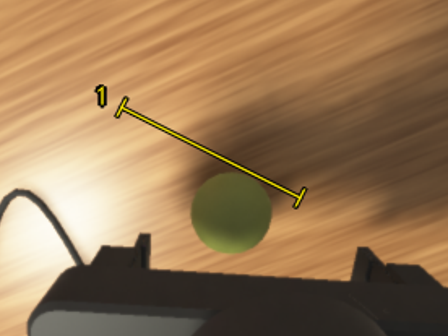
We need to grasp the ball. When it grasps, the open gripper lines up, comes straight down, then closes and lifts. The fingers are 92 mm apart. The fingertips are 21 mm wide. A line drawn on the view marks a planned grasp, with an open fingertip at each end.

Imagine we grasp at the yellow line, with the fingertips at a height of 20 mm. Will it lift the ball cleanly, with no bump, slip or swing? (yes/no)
no
